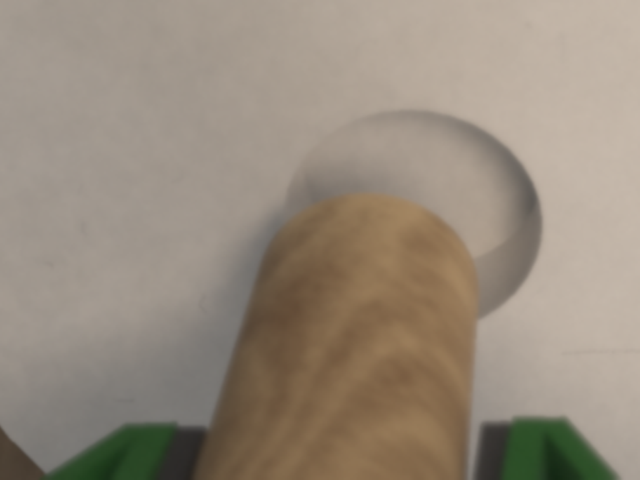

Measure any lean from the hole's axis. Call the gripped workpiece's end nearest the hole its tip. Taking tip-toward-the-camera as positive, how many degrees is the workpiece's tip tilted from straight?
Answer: -3 degrees
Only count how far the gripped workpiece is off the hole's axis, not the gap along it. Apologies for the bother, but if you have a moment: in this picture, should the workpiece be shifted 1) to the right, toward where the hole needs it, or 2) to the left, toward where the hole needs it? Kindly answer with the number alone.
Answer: 1
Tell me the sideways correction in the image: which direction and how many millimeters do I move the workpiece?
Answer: Right, 2.6 mm
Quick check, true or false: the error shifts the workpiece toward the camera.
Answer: False
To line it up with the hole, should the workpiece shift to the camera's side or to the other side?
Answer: the camera's side
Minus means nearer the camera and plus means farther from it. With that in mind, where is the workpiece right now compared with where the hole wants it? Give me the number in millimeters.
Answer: +2.0 mm
